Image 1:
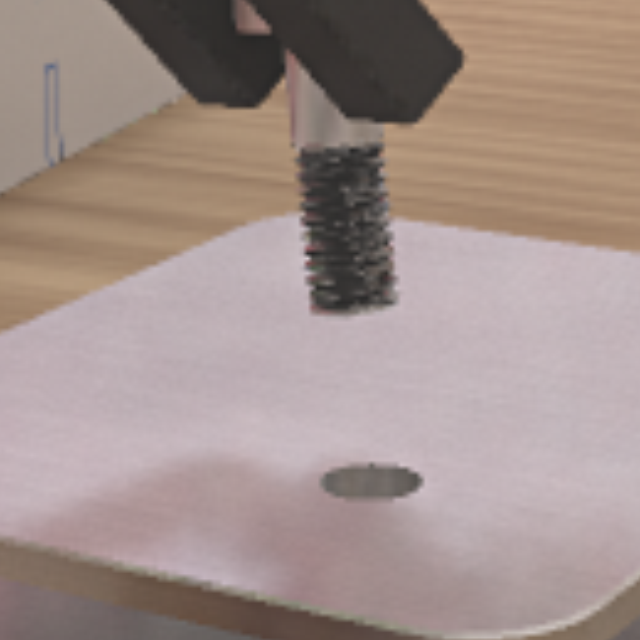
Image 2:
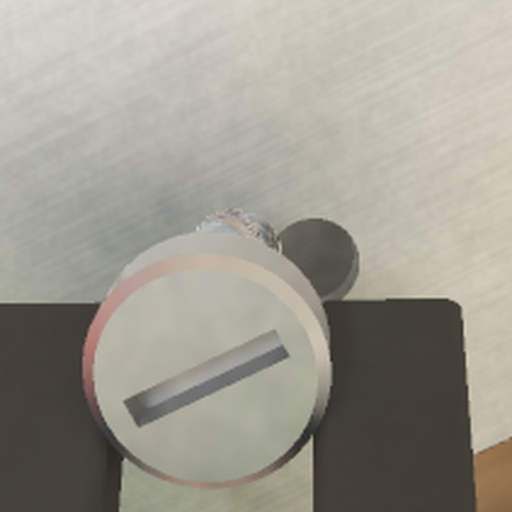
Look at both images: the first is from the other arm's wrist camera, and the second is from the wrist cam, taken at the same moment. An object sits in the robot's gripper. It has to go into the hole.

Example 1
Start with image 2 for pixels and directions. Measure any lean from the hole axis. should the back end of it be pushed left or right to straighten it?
right
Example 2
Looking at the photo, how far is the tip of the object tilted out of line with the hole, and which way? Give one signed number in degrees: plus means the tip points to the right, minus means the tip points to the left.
7.3°
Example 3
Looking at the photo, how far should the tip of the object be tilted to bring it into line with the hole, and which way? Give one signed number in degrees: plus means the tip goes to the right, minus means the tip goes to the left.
-7.3°
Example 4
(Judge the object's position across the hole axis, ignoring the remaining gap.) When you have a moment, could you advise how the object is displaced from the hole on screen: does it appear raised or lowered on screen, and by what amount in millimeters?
Raised, 4.0 mm
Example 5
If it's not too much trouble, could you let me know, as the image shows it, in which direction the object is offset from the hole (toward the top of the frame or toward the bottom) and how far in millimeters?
Toward the top of the frame, 4.0 mm
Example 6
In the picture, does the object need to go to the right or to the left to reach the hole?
It needs to go to the right.
